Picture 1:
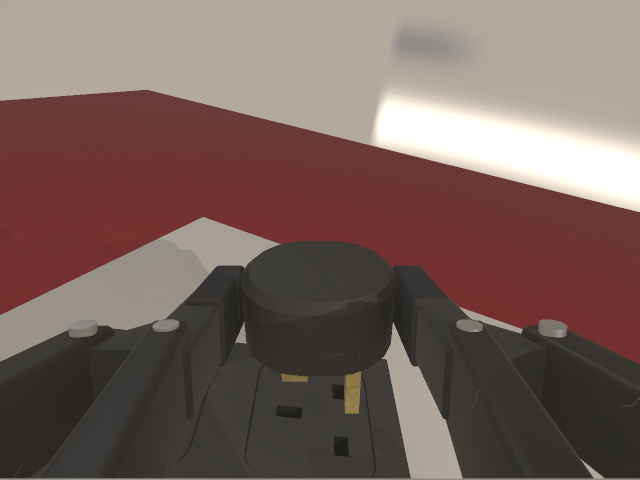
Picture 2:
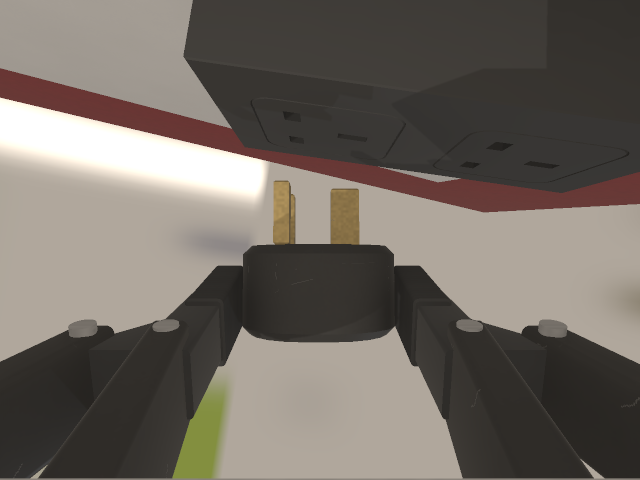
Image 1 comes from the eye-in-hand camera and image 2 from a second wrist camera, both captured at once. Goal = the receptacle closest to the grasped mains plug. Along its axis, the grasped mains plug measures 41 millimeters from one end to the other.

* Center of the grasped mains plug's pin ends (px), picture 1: (318, 377)
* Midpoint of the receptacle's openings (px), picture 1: (311, 414)
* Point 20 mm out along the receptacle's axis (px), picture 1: (320, 369)
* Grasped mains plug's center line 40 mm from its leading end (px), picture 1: (318, 269)
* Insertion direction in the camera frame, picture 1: [-0.14, 0.89, 0.43]
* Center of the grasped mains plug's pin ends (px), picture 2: (318, 189)
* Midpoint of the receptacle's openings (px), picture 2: (326, 134)
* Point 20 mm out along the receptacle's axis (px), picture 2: (316, 201)
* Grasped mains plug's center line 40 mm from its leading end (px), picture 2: (318, 329)
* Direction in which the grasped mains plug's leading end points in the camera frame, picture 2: [0.00, -1.00, 0.07]
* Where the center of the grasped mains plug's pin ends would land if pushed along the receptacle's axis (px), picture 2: (326, 133)
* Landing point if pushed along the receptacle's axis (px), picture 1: (311, 414)
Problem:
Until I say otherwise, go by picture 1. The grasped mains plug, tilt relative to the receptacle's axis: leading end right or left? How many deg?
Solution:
Right, 8°
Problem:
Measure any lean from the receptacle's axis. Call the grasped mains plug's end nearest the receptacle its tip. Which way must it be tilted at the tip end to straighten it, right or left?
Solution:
left
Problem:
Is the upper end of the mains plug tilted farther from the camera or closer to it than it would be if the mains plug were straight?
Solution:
closer
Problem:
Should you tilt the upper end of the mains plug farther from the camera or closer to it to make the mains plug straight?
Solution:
farther
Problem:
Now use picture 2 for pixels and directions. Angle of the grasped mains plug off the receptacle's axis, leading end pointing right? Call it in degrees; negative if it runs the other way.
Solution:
-8
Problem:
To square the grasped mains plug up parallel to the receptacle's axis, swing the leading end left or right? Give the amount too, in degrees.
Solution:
Right, 8°
